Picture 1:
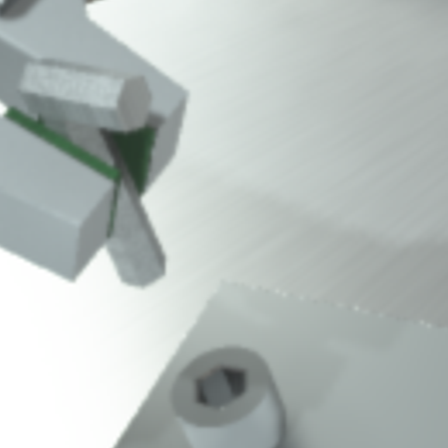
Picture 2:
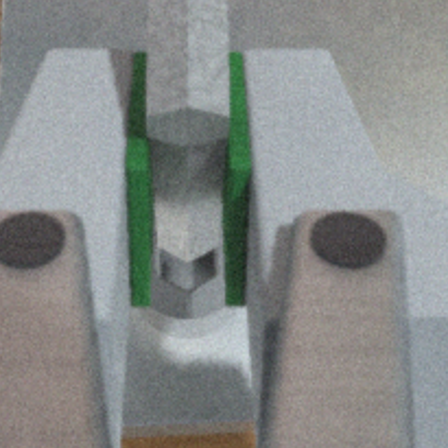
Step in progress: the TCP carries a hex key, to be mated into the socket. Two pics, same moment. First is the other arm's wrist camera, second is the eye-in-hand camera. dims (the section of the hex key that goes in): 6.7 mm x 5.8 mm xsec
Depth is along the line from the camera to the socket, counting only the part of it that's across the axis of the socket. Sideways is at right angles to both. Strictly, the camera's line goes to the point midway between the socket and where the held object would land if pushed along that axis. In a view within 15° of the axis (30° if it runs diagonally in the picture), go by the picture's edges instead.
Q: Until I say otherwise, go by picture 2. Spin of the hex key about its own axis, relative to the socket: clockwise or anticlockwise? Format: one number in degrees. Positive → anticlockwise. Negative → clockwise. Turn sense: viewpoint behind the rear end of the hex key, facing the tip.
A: -3
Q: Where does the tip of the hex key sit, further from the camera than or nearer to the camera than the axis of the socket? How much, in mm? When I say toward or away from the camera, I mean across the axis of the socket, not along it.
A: 4 mm nearer
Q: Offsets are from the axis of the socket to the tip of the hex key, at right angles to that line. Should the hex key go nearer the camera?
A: No
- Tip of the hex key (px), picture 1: [145, 272]
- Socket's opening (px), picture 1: [220, 386]
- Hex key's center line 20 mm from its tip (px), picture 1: [92, 159]
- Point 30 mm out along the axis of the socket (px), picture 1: [153, 235]
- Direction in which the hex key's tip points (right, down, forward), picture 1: [0.25, 0.66, 0.71]
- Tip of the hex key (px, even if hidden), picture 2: [187, 230]
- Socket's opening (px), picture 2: [187, 258]
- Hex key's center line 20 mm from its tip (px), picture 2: [187, 147]
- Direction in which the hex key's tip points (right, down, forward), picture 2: [0.00, 0.50, 0.86]
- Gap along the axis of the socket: 22 mm
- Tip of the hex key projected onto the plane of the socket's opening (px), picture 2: [187, 294]
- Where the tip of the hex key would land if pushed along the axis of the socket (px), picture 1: [194, 378]
